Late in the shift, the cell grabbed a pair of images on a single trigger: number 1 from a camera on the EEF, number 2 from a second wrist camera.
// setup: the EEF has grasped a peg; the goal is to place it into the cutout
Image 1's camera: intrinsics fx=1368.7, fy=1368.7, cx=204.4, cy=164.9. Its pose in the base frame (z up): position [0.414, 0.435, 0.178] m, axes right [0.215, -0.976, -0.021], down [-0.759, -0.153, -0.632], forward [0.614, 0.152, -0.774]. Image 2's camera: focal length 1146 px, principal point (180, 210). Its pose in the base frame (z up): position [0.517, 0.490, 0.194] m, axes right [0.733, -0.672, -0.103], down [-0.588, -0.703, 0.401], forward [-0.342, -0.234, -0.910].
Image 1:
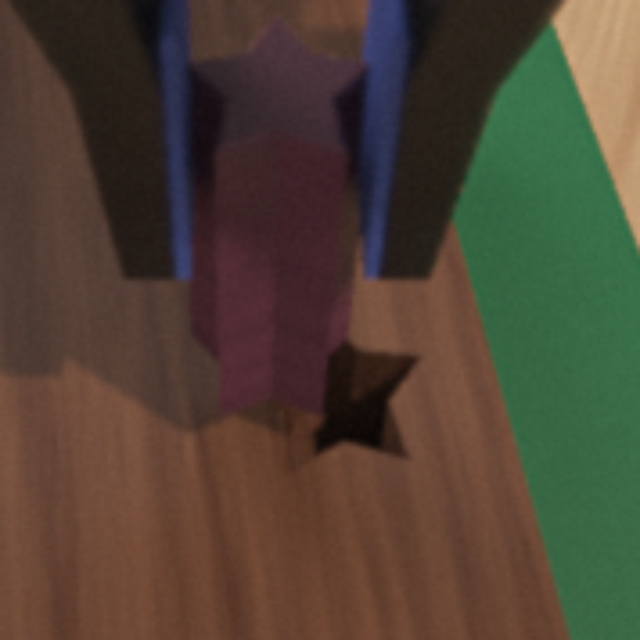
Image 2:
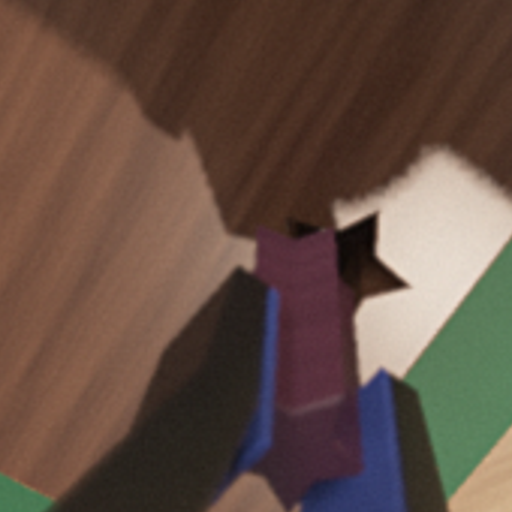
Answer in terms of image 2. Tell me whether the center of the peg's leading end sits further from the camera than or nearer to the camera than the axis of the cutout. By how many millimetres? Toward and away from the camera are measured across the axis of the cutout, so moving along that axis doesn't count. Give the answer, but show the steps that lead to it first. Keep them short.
Image 2: leading end at (293, 271), cutout at (336, 271)
Image 1: leading end at (269, 359), cutout at (333, 390)
Let g be the gap along the axis, d the offset away from image 2's camera, and s the offset to the right in image 2
s ≈ -5.1 mm
In image 2 it looks -0.2 mm out along the axis: 0.45 g + 0.89 d + 0.04 s = -0.2
In image 1 it looks 2.1 mm out along the axis: 0.5 g - 0.59 d + 0.63 s = 2.1
Solving: g = 6.7 mm, d = -3.4 mm
Answer: Nearer, 3.4 mm
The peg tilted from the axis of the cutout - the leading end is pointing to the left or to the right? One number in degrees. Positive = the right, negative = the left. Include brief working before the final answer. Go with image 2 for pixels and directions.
Leading end at (293, 271)
30 mm back along its center line: (291, 414)
If it were straight, that would be at (289, 415)
The difference has a component of 2.3 px to the right
At about 10.76 px/mm, that's 2.3 / 10.76 = 0.2 mm
Its back end leans asin(0.2 / 30) = 0° that way
Answer: 0
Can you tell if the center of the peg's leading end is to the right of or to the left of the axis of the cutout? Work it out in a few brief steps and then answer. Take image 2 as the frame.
Leading end at (293, 271), cutout at (336, 271)
Gap along the axis ≈ 6.6 mm
Pushed straight in, it lands at (294, 246)
Its miss has a component of 42.1 px to the left
Scale that way ≈ 8.2 px/mm
Offset = 42.1 / 8.2 = 5.1 mm
Answer: Left
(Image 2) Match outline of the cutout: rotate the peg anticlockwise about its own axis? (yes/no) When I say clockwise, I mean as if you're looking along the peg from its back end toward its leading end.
Yes
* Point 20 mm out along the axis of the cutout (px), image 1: (346, 267)
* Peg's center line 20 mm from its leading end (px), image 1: (274, 223)
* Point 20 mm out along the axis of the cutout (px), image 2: (340, 354)
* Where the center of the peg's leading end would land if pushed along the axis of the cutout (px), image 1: (268, 397)
